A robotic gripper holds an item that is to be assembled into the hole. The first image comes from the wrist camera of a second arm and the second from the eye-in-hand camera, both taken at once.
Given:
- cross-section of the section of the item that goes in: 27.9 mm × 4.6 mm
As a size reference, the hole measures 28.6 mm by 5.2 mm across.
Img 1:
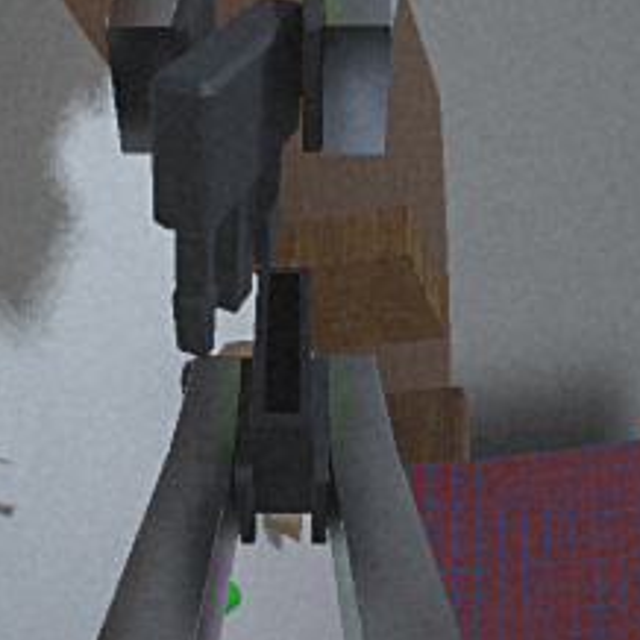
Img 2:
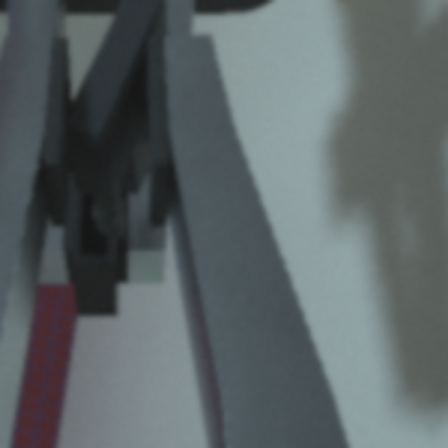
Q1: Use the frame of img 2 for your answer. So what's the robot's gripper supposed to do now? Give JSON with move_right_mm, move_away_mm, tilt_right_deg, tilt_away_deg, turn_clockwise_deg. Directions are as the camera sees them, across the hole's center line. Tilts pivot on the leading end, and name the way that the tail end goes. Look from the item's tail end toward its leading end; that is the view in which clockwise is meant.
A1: {"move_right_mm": -7.6, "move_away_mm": 1.2, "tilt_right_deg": 4, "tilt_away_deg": 5, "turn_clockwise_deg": -21}
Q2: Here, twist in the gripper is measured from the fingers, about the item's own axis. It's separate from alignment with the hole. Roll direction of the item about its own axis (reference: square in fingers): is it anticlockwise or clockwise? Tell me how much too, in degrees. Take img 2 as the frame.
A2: clockwise, 20°
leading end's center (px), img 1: x=229, y=300
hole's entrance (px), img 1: x=282, y=337
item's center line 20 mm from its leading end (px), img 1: x=232, y=183
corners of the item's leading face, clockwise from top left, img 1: x=249, y=250, x=276, y=258, x=206, y=359, x=175, y=349
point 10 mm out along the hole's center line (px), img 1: x=281, y=289
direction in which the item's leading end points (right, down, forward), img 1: [-0.07, 0.88, 0.47]
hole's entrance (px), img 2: x=94, y=196
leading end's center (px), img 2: x=132, y=182
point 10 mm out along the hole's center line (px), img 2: x=93, y=169
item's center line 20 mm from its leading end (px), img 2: x=125, y=128
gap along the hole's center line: 6.8 mm
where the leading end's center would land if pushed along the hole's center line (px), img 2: x=132, y=200
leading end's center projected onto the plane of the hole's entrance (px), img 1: x=232, y=332
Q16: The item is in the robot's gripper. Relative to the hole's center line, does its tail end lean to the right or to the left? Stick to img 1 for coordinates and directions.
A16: right
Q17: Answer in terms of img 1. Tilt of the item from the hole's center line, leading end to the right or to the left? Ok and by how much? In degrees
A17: left, 4°
